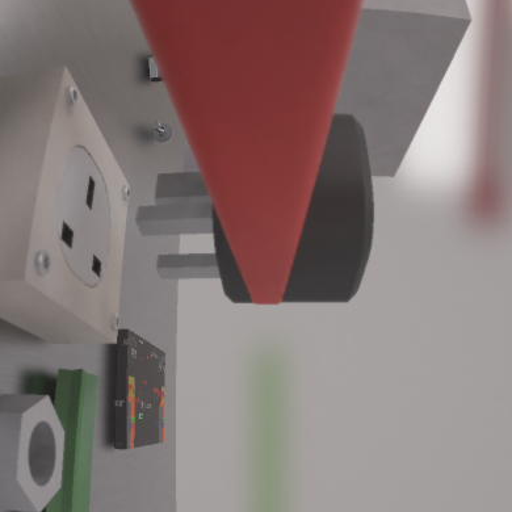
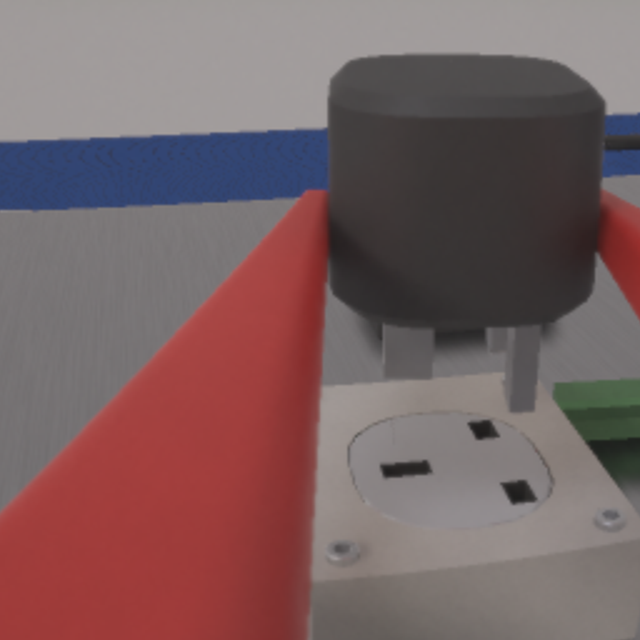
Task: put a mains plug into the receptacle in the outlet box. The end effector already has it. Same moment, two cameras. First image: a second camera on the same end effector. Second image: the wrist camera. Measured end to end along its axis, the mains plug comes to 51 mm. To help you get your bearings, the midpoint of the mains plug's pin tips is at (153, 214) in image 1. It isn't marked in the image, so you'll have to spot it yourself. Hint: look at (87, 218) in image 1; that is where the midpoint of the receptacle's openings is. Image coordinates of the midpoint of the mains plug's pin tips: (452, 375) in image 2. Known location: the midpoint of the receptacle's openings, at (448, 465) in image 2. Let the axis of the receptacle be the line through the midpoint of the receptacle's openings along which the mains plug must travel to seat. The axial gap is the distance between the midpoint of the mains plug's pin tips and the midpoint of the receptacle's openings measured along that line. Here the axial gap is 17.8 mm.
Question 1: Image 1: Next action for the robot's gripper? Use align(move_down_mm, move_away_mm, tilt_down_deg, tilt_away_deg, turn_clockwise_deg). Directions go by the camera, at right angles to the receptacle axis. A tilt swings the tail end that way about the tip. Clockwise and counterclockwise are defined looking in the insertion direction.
align(0.1, 0.0, 0, 0, -9)
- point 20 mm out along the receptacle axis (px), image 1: (161, 213)
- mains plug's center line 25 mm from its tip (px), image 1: (251, 210)
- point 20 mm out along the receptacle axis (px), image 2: (453, 364)
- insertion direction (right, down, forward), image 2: [0.00, 0.98, 0.18]
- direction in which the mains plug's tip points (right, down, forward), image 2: [0.00, 0.98, 0.19]
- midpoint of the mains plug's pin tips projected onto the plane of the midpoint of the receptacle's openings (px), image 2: (447, 465)
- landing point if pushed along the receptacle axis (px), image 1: (87, 217)
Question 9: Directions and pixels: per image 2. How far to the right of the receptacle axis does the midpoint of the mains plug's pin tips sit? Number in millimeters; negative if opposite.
-0.1
